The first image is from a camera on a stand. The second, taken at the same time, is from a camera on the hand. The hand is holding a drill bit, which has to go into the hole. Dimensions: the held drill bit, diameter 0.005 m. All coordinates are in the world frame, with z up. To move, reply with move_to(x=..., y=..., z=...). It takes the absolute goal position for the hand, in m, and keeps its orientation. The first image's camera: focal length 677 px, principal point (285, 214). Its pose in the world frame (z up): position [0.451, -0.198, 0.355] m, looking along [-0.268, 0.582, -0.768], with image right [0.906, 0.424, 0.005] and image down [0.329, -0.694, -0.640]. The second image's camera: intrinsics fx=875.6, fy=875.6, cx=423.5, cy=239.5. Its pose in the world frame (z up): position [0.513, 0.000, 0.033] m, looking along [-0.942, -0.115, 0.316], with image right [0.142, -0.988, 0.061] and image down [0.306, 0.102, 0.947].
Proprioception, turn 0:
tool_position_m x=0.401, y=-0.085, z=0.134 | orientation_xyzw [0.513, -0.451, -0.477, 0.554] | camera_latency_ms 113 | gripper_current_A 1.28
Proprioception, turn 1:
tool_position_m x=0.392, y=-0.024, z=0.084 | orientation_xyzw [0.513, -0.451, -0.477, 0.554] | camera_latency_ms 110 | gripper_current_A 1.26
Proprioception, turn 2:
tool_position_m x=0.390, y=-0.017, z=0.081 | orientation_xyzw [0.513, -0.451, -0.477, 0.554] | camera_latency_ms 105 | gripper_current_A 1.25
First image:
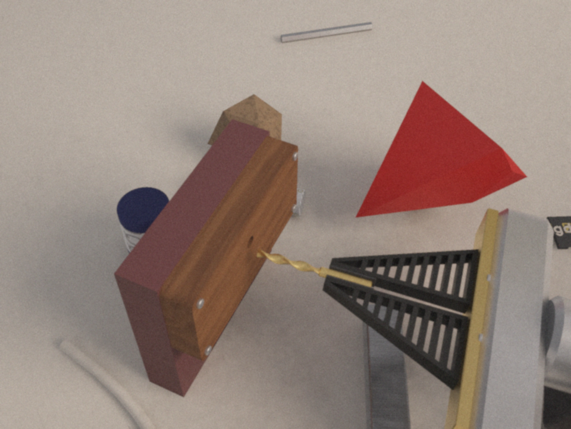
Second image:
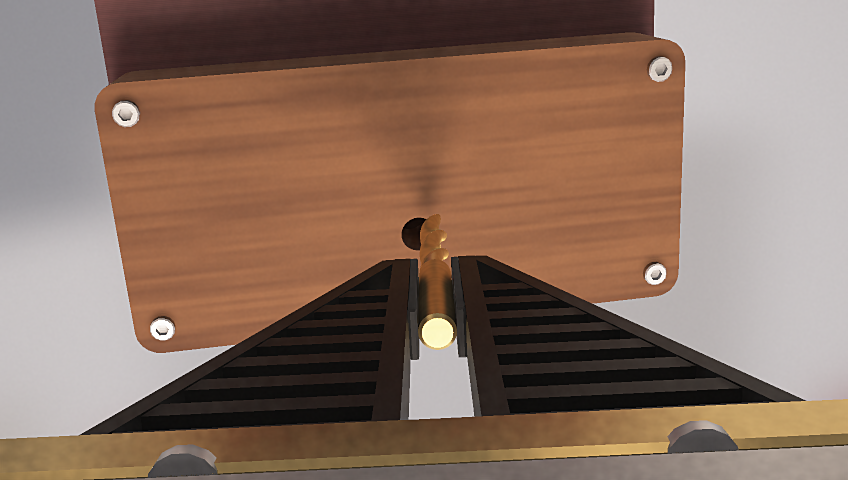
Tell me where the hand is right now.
x=0.390, y=-0.017, z=0.081
